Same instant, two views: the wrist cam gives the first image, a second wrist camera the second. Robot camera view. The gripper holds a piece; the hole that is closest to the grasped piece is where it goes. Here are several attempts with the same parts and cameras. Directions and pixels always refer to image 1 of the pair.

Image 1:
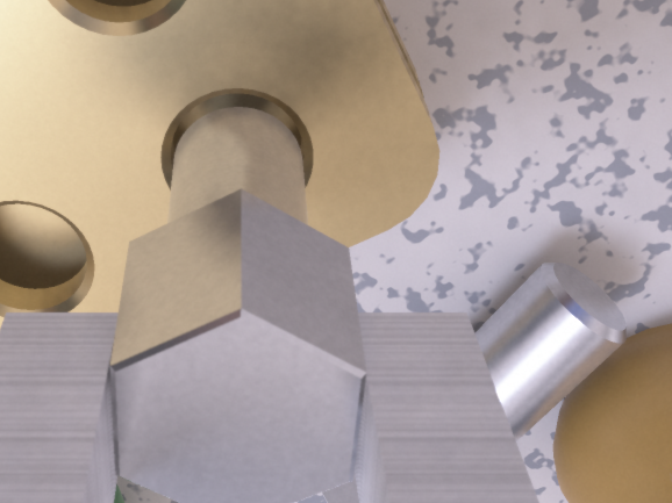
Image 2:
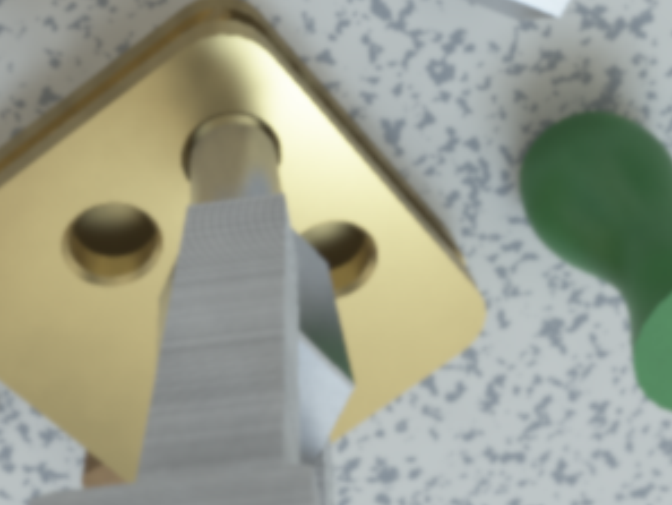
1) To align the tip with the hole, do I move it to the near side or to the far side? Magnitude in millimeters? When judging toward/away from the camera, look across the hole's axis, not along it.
near side, 0.2 mm

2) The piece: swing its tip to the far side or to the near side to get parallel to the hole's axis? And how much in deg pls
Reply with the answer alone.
0°

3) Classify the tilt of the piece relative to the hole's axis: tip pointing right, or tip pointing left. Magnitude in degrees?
0°
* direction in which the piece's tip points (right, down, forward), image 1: [0.00, -0.60, 0.80]

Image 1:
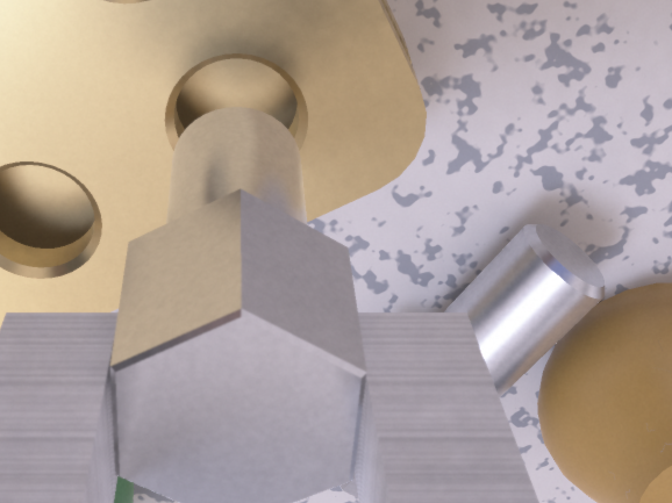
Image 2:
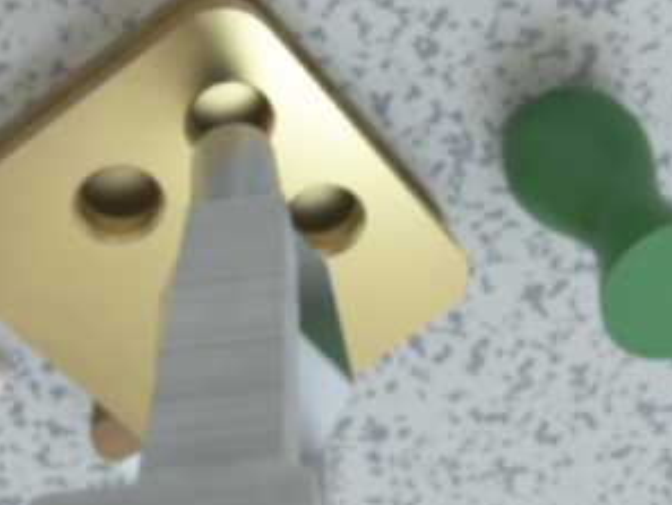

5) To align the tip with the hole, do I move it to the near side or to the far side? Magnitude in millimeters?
0.0 mm

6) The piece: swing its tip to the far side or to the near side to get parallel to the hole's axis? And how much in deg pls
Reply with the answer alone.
0°

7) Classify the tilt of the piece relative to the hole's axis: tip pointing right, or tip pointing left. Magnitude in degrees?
0°
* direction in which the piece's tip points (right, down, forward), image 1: [0.00, -0.60, 0.80]

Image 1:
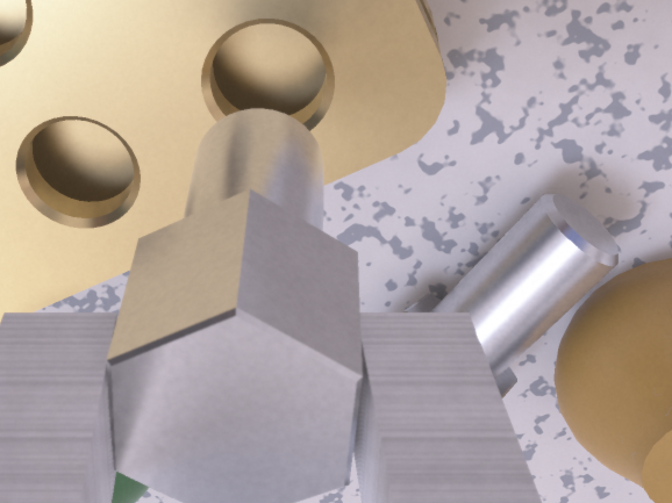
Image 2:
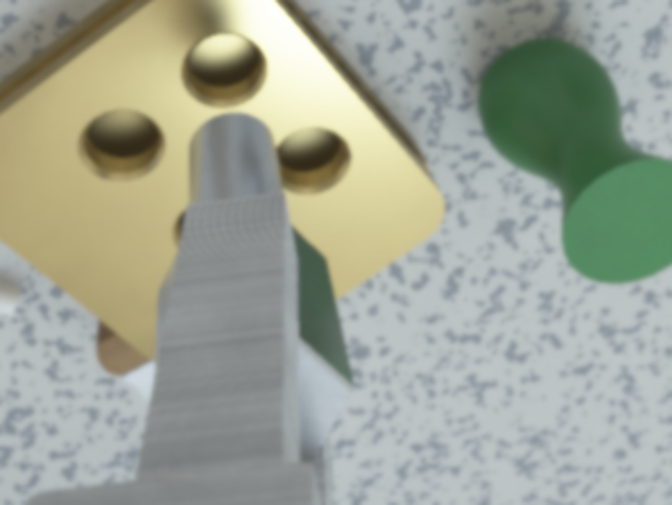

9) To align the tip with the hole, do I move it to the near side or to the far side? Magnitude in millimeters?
0.0 mm

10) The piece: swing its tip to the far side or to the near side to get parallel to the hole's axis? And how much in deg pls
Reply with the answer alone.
0°

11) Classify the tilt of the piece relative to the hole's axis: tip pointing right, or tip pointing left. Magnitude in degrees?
0°
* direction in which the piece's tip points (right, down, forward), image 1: [0.07, -0.60, 0.80]
